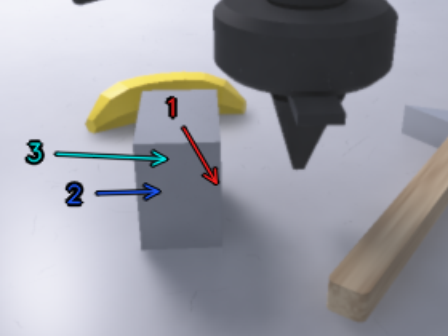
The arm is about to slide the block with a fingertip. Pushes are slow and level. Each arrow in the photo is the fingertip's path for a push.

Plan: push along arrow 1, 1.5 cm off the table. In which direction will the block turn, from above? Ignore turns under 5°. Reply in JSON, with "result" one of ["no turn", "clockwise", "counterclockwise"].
{"result": "clockwise"}
